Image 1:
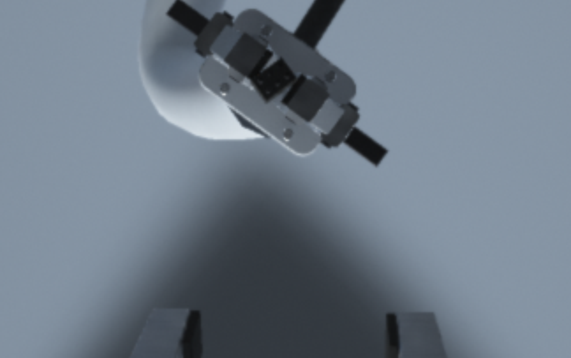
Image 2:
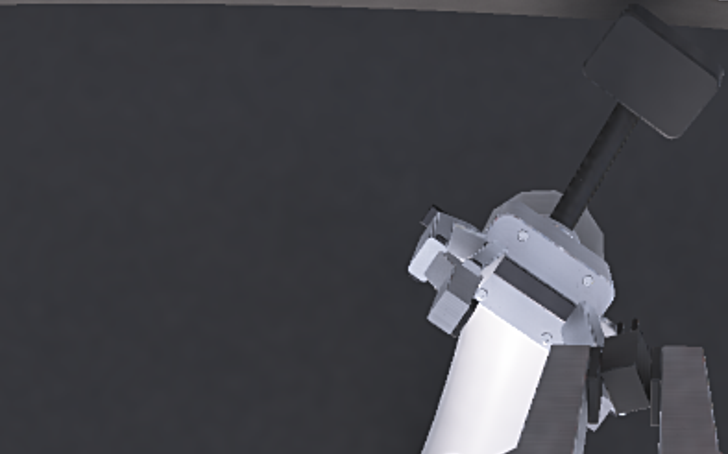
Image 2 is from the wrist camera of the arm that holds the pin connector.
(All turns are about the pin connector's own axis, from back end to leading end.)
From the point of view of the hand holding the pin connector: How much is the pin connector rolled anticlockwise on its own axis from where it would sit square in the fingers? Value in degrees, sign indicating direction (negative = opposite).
17.4

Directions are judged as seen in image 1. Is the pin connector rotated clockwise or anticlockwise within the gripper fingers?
Clockwise

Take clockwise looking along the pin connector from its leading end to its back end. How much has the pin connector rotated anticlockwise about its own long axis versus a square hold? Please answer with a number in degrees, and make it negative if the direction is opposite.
-17.4

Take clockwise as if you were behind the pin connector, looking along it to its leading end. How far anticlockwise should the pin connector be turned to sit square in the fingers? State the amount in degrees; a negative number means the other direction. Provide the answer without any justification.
-17.4
